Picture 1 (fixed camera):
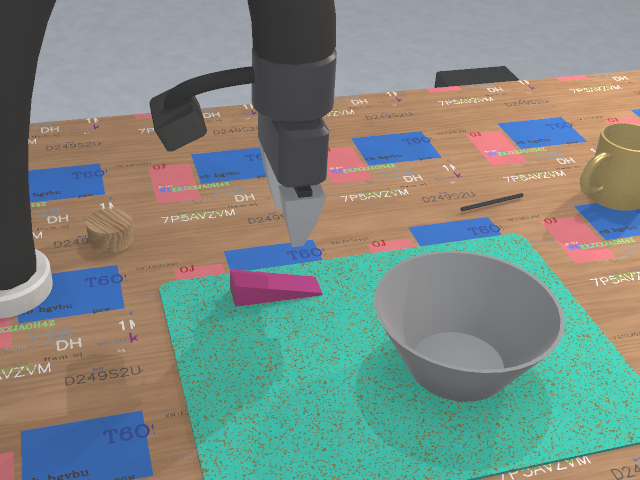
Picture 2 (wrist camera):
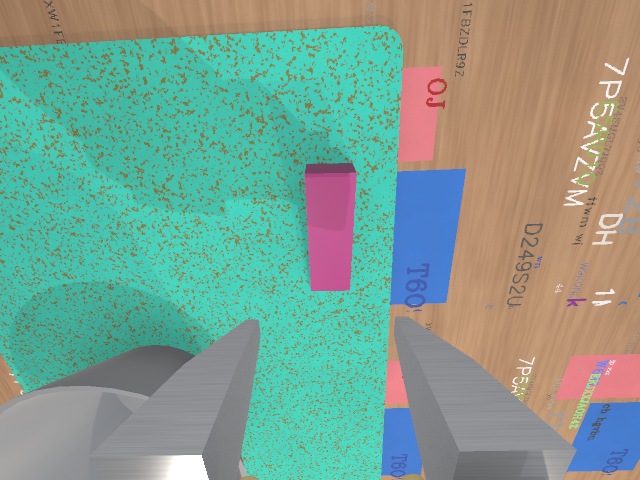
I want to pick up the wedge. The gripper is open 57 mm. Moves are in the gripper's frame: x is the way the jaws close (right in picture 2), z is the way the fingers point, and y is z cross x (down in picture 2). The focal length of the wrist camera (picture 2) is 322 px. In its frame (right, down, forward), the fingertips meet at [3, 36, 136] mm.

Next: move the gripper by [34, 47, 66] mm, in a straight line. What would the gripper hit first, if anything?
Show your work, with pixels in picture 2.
Path of the gripper's tip: [326, 326] to [378, 316]
Height above the table: 79 mm to 14 mm
Nothing is in the way.
Answer: Nothing

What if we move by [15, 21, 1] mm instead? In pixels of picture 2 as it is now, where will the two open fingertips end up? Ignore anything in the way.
[298, 361] and [424, 359]

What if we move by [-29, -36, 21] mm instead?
[193, 231] and [322, 228]

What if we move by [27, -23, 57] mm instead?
[321, 224] and [424, 221]

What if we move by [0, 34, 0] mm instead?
[267, 385] and [389, 383]

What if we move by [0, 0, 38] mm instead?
[272, 280] and [379, 277]

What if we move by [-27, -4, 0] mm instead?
[195, 321] and [330, 318]
